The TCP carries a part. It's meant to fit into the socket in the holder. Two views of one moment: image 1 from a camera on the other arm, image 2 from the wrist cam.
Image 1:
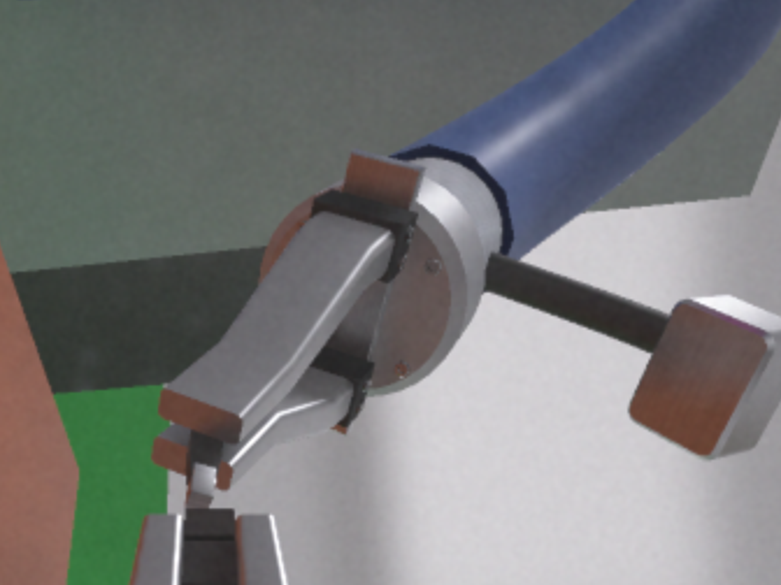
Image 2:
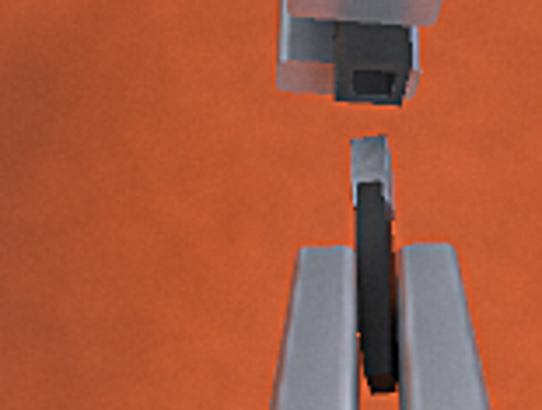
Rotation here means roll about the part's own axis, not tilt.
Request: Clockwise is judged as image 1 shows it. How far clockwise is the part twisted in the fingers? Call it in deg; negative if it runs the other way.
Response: 9
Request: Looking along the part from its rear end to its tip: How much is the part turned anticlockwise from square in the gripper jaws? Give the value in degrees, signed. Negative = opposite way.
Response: 9
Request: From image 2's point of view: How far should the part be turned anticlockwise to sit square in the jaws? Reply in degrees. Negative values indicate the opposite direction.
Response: -9
